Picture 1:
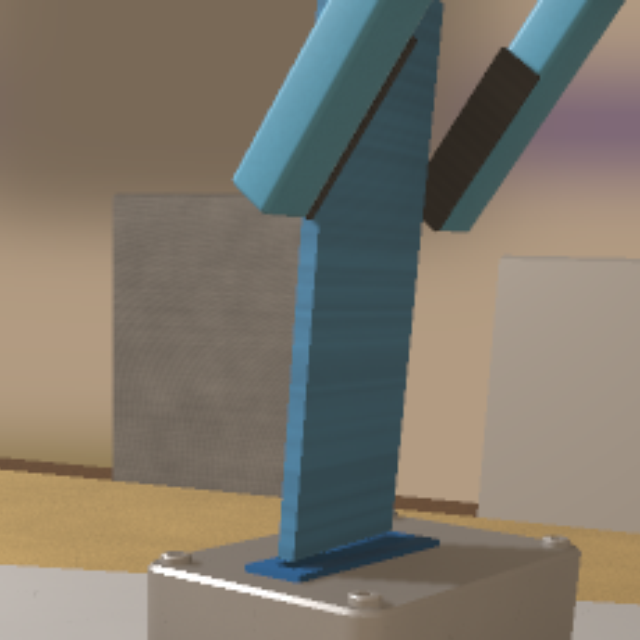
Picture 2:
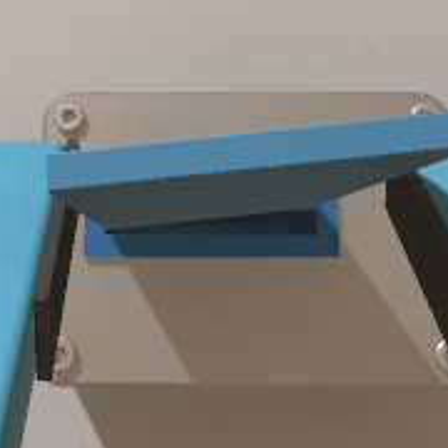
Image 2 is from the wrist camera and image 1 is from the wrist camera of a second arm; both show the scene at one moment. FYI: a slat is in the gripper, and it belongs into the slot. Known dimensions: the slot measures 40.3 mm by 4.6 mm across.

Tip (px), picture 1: (338, 544)
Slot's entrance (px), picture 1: (348, 551)
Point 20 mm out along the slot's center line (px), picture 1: (353, 447)
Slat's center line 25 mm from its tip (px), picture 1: (349, 414)
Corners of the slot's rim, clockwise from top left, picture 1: (274, 564), (394, 535), (413, 539), (294, 568)
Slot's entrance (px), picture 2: (210, 222)
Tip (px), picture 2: (208, 209)
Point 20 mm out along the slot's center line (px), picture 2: (216, 212)
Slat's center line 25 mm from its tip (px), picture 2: (216, 201)
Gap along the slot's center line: 1 mm
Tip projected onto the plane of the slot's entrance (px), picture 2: (208, 210)
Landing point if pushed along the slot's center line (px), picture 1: (337, 549)
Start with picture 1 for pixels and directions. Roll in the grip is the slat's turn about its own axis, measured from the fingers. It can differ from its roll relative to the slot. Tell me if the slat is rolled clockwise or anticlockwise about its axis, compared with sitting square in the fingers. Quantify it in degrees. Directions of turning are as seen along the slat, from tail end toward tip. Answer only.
6° anticlockwise
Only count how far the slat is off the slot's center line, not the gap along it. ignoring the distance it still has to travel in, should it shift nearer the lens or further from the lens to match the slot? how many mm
nearer the lens, 1 mm
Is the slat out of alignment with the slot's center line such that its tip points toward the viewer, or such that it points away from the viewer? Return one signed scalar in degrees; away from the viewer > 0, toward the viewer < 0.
+1
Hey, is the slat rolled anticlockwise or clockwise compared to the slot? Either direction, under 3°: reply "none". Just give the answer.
Anticlockwise
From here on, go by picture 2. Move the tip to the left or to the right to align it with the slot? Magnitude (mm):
0 mm
